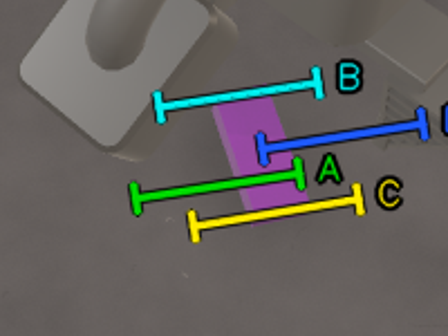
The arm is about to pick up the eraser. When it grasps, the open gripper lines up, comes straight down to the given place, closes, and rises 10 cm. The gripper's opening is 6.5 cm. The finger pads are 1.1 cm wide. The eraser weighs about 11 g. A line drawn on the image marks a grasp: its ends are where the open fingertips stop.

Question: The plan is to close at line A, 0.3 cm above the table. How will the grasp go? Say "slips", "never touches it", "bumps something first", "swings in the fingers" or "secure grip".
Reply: secure grip
